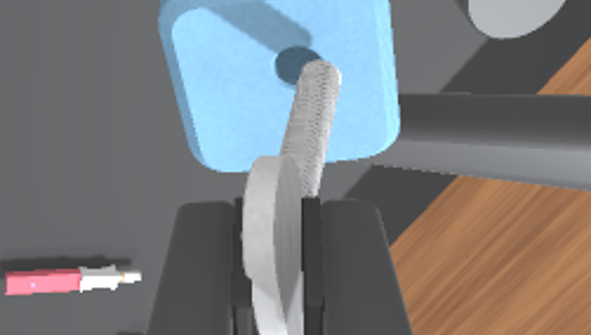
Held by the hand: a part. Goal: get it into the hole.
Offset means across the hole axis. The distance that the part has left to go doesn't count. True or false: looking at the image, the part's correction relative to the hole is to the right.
False
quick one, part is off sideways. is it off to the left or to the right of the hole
to the right
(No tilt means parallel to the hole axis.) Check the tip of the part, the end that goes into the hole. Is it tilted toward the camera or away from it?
Away from it
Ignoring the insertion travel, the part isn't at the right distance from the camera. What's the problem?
It's too close to the camera.
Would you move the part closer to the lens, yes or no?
No
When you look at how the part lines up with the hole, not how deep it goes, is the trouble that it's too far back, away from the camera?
No
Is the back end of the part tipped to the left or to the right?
left
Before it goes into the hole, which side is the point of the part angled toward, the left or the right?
It's angled toward the right.
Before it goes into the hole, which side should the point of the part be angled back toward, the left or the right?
It should be angled back toward the left.
